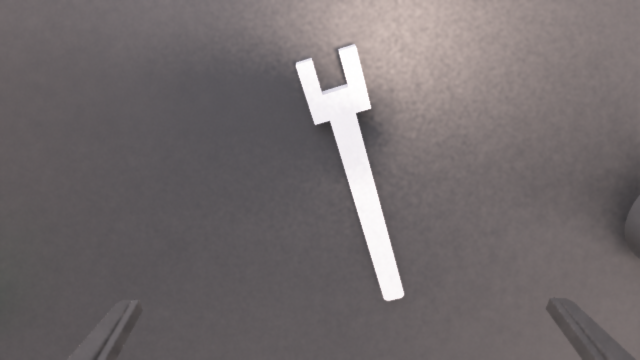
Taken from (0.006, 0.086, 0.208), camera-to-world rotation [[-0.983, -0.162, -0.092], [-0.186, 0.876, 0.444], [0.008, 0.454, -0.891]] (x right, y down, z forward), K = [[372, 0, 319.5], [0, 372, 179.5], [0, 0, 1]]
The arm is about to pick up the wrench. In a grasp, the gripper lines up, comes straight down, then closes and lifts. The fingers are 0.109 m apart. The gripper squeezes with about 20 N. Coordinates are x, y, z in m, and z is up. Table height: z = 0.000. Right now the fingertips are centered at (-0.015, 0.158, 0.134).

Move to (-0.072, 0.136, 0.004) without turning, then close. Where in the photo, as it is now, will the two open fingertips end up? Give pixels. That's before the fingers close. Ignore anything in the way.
(340, 116) and (531, 116)

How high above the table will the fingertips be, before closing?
0.004 m

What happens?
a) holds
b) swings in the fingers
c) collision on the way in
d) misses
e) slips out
c

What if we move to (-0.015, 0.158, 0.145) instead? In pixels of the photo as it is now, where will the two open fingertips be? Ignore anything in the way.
(122, 339) and (571, 336)

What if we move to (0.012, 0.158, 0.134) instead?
(36, 290) and (452, 289)
